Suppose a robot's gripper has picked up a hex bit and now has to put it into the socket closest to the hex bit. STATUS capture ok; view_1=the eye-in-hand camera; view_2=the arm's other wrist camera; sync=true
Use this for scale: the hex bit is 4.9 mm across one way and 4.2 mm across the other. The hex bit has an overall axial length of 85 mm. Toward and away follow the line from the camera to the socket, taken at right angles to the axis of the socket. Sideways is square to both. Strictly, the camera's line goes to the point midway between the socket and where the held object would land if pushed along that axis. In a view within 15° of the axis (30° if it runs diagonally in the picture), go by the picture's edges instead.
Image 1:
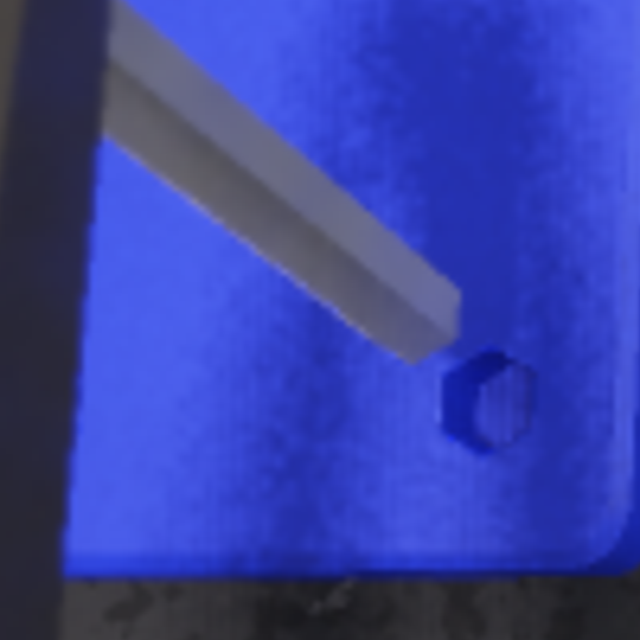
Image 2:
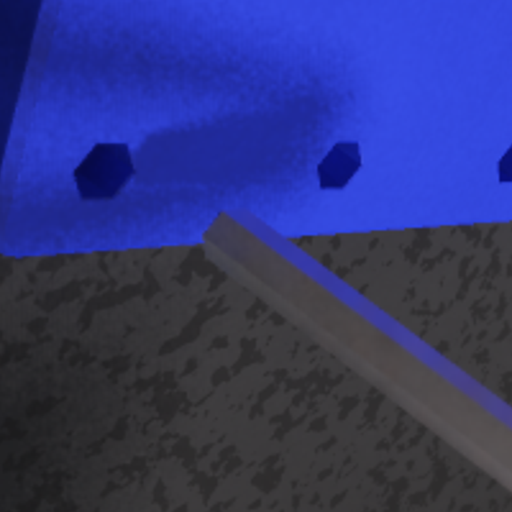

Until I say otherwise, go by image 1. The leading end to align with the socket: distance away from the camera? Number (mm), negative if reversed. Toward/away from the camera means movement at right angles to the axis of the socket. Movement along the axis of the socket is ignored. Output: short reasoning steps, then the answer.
Image 1: leading end at [417, 317], socket at [485, 401]
Image 2: leading end at [222, 230], socket at [105, 171]
Let g be the gap along the axis, d the offset away from image 1's camera, and s the offset downward in image 1
s ≈ -2.9 mm
In image 1 it looks 4.4 mm out along the axis: 0.34 g + 0.94 d + 0.02 s = 4.4
In image 2 it looks 9.2 mm out along the axis: 0.72 g - 0.18 d - 0.67 s = 9.2
Solving: g = 10.3 mm, d = 1.0 mm
Answer: -1.0
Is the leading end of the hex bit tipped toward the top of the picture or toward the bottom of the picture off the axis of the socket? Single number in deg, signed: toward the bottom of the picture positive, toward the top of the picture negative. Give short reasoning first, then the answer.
Leading end at [417, 317]
30 mm back along its center line: [230, 165]
If it were straight, that would be at [173, 237]
The difference has a component of 85.7 px toward the top of the picture
At about 24.32 px/mm, that's 85.7 / 24.32 = 3.5 mm
Its tail end leans asin(3.5 / 30) = 7° that way, so its leading end points toward the bottom of the picture
Answer: 7
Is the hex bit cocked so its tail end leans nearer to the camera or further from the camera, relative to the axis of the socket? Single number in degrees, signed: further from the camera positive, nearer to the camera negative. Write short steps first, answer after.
Leading end at [417, 317]
30 mm back along its center line: [230, 165]
If it were straight, that would be at [173, 237]
The difference has a component of 26.5 px nearer to the camera
At about 22.02 px/mm, that's 26.5 / 22.02 = 1.2 mm
Its tail end leans asin(1.2 / 30) = 2° that way, so its leading end points further from the camera
Answer: -2
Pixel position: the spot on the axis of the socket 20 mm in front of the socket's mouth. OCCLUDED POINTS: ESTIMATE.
[345, 361]
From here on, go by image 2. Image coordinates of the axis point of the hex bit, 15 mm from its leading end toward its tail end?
[362, 336]
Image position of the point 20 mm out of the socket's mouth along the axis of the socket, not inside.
[273, 297]
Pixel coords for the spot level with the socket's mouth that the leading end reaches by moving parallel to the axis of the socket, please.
[139, 168]
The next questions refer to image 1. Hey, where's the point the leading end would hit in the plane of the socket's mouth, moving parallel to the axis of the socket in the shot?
[485, 339]
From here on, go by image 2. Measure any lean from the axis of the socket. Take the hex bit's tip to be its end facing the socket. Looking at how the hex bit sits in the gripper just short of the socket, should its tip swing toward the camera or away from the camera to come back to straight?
Its tip should swing 7° away from the camera.
